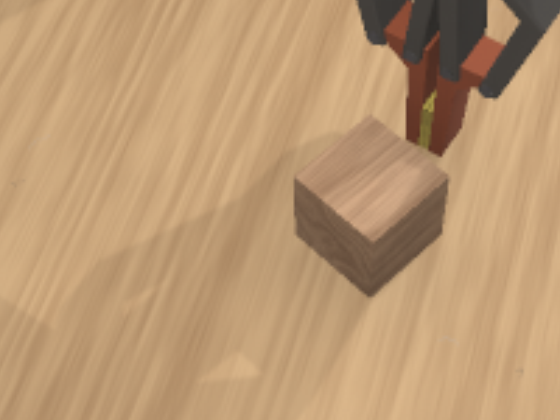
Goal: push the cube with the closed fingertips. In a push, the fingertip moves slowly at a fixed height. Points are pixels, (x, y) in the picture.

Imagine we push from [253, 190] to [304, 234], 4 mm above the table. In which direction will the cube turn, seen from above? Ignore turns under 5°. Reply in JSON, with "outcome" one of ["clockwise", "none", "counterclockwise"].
{"outcome": "counterclockwise"}
